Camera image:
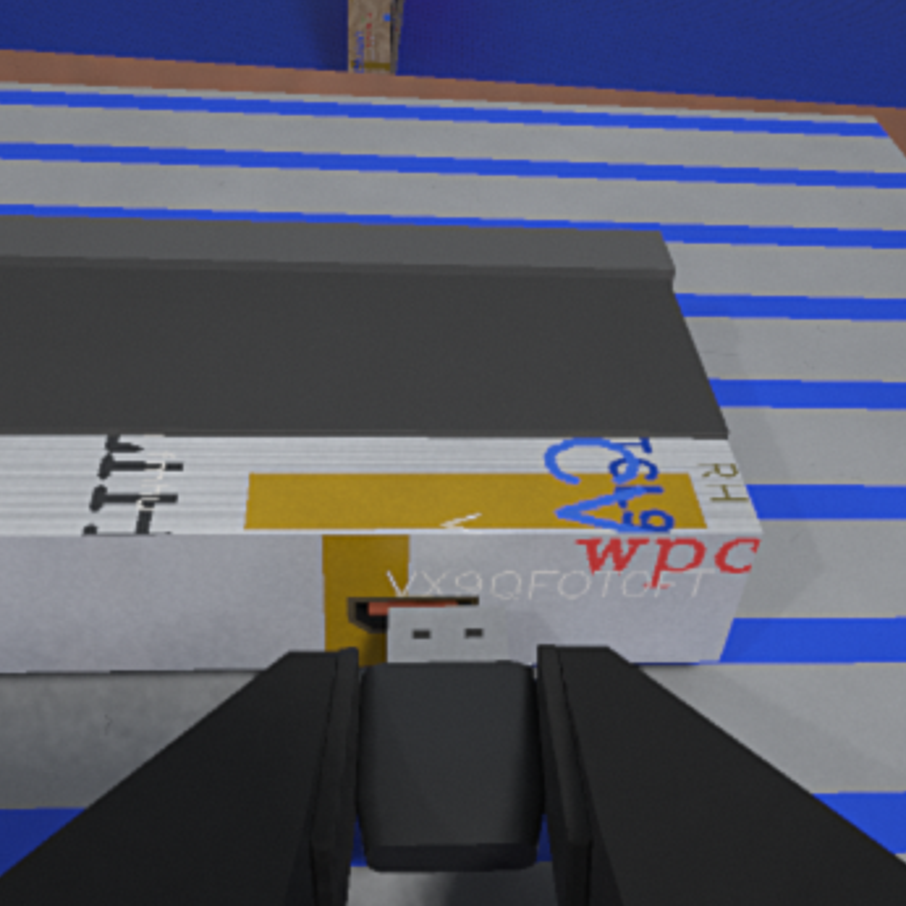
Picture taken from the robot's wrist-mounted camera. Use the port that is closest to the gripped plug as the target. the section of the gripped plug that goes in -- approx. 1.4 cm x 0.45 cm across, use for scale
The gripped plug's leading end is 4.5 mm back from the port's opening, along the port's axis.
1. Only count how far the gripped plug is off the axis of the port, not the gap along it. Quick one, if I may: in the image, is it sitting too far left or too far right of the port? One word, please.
right
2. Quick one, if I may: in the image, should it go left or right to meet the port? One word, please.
left
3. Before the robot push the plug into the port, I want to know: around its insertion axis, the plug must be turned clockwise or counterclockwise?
Clockwise
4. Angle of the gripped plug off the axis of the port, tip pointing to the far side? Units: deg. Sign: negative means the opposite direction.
-4
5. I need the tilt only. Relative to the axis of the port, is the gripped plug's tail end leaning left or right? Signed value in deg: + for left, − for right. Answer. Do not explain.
3
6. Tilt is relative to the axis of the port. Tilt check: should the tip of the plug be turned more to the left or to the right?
left
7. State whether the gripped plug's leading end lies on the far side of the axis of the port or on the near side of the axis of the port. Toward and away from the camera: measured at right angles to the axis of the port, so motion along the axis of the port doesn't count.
Near side
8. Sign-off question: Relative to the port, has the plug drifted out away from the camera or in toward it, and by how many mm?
In toward the camera, 4.3 mm
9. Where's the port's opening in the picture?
[412, 615]
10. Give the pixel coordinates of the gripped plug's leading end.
[447, 617]
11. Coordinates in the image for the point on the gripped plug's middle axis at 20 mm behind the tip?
[449, 761]
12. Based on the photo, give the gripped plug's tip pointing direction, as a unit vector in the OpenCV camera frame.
[-0.02, -0.74, 0.68]
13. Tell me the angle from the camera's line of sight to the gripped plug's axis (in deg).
52 deg
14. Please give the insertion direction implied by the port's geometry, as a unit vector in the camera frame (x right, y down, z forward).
[-0.07, -0.69, 0.72]
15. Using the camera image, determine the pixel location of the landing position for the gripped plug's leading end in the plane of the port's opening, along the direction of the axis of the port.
[445, 589]
